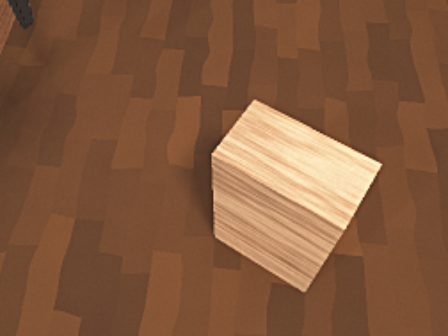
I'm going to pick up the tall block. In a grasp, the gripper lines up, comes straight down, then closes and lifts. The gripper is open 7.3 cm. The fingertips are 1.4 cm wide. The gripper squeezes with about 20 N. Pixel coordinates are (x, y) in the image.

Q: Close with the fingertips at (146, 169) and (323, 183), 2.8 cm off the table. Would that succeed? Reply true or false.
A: false
